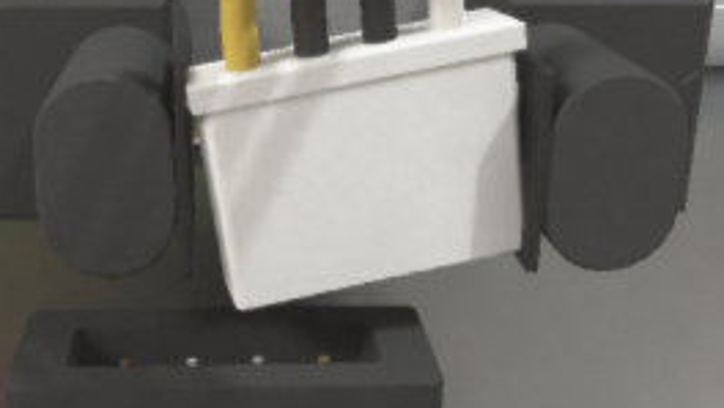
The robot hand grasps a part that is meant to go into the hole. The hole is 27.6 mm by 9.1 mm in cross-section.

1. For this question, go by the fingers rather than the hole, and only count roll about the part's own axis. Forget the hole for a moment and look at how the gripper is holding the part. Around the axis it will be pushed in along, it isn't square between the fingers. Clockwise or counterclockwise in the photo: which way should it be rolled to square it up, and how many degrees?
clockwise, 9 degrees

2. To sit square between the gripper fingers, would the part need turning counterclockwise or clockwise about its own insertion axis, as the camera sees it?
Clockwise

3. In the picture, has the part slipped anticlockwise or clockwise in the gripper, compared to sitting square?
anticlockwise

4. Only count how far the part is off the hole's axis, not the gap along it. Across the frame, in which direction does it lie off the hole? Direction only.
right

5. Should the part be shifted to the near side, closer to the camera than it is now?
Yes

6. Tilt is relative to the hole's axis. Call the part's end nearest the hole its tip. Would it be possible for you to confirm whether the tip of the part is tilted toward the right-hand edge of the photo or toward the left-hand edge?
It is tilted toward the right-hand edge.

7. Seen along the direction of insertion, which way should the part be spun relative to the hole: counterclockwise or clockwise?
It should be spun clockwise.

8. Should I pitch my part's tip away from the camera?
No.
